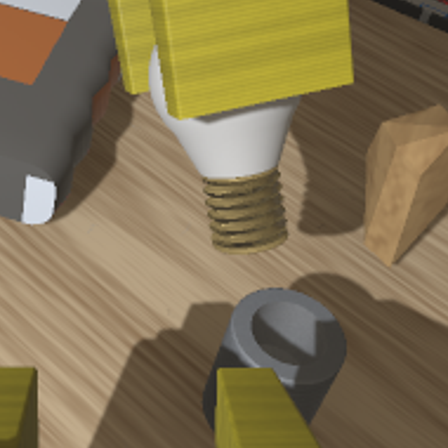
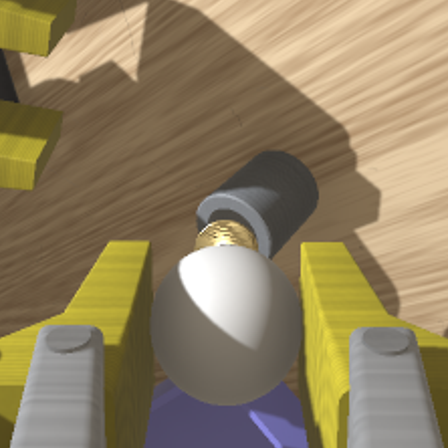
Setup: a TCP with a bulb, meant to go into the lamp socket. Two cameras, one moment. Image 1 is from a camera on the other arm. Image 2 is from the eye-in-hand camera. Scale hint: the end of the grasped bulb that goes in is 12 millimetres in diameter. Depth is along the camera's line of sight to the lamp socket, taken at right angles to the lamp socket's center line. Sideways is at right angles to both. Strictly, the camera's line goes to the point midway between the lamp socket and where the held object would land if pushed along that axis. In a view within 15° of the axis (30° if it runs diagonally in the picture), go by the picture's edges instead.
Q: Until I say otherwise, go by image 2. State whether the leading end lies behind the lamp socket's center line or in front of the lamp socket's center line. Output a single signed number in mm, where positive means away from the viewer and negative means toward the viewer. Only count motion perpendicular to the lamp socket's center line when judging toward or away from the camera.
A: -10.9
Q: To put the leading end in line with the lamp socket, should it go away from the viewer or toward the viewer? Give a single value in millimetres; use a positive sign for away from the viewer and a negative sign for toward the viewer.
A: 10.9
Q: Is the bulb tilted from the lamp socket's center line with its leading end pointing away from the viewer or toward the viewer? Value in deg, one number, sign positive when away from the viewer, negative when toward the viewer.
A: 30
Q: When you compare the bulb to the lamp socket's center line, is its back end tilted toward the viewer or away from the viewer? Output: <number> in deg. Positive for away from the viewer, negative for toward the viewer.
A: -30
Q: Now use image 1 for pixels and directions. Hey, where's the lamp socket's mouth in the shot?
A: [289, 332]
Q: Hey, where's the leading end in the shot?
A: [250, 241]
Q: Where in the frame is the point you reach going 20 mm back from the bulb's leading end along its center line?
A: [231, 114]
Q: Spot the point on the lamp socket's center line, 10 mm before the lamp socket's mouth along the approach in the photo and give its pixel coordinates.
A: [307, 293]
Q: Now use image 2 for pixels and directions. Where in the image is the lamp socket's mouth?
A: [232, 234]
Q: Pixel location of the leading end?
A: [226, 248]
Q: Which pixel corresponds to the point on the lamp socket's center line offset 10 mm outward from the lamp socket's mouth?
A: [205, 260]
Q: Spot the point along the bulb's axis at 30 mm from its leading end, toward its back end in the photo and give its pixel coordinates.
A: [226, 337]
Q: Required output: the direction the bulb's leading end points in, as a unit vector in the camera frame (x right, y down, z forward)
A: [0.02, -0.21, 0.98]
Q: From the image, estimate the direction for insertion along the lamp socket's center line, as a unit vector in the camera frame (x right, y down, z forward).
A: [0.55, -0.36, 0.76]
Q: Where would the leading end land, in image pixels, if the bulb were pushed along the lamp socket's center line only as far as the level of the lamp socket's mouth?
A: [262, 212]
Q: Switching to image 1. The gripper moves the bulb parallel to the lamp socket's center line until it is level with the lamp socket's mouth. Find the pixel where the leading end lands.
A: [229, 297]
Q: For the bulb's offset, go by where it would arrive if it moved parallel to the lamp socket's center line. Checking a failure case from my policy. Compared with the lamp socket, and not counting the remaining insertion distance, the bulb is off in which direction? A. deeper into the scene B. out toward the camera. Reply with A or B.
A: A
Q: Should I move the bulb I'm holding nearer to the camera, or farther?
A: I should move it nearer.
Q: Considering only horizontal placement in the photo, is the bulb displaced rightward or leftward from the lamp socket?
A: It's displaced leftward.
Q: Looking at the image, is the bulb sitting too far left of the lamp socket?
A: Yes
